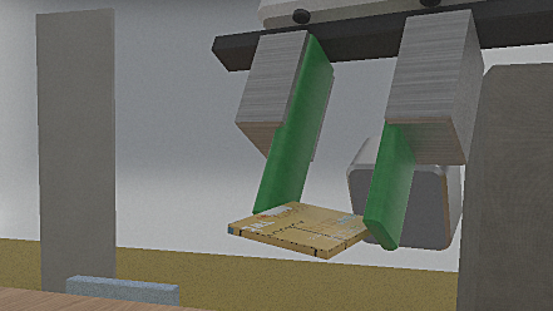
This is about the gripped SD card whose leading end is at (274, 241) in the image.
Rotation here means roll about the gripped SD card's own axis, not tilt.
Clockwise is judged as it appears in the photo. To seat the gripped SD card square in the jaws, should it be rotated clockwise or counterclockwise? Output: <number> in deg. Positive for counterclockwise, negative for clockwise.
+8

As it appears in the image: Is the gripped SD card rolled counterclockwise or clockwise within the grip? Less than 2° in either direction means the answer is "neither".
clockwise

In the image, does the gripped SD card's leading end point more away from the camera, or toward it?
toward
